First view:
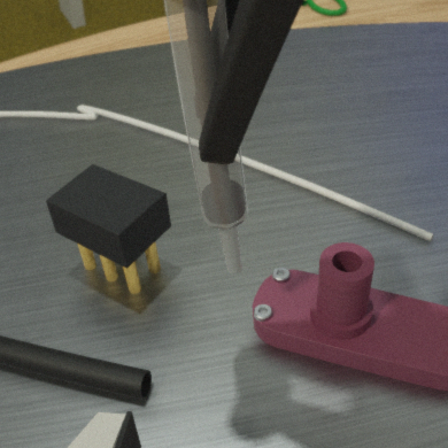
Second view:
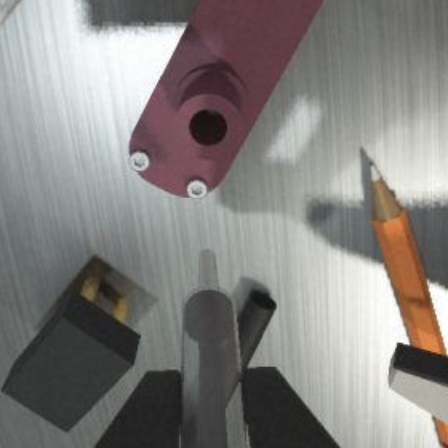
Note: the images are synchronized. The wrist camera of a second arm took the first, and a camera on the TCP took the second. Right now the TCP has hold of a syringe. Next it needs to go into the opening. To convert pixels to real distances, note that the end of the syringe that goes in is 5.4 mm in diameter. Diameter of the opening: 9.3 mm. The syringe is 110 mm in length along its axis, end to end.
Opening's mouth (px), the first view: (347, 261)
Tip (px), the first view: (234, 268)
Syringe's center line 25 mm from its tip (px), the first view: (224, 207)
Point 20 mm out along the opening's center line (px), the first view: (352, 211)
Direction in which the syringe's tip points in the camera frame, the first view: [0.00, 0.65, 0.76]
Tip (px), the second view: (207, 256)
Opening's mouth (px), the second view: (208, 127)
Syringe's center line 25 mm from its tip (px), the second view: (209, 312)
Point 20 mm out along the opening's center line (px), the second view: (204, 153)
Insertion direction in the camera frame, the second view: [0.05, -0.36, 0.93]
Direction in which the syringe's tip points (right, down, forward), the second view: [-0.01, -0.41, 0.91]
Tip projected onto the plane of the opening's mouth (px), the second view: (207, 253)
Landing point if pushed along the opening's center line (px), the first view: (235, 272)

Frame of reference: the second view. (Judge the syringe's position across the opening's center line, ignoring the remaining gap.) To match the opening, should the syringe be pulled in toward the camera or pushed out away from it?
Pulled in

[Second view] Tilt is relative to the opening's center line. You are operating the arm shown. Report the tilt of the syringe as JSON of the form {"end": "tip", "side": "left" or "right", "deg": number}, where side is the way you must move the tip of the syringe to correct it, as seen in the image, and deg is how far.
{"end": "tip", "side": "right", "deg": 4}

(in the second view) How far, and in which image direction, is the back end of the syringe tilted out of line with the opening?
4° to the right

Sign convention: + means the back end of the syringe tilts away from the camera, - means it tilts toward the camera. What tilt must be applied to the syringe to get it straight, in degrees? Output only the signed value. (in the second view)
-3

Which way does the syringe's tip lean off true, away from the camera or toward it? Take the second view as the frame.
Toward
